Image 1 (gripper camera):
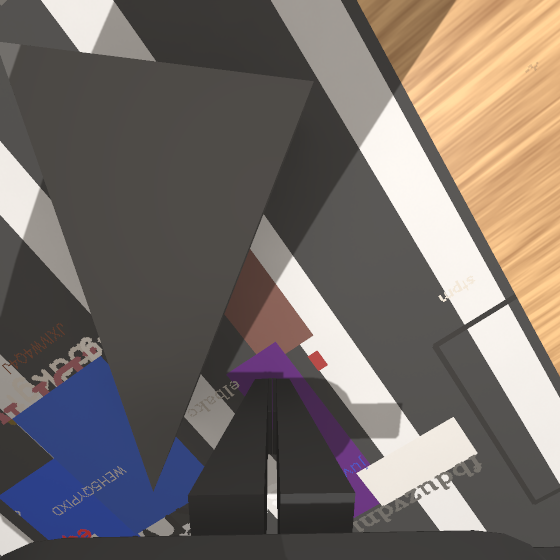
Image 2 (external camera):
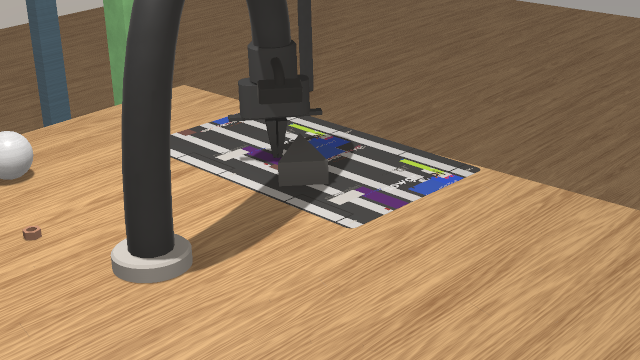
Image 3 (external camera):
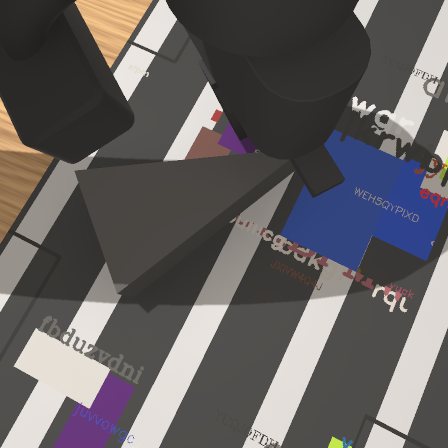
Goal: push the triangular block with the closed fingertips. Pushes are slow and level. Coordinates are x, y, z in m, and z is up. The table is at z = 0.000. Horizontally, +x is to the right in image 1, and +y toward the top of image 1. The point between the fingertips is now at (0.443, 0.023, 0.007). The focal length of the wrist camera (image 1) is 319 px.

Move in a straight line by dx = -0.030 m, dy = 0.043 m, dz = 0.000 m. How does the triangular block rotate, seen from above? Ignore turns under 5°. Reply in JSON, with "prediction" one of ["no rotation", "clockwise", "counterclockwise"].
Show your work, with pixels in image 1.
The push goes from (272, 397) to (181, 283).
In image 1, it goes mostly up.
The center of mass is at (176, 231). Projected to the push's height, it's at (185, 228).
The push's line passes left of the center of mass.
Pushing up, left of the center of mass, turns it clockwise.
Answer: {"prediction": "clockwise"}
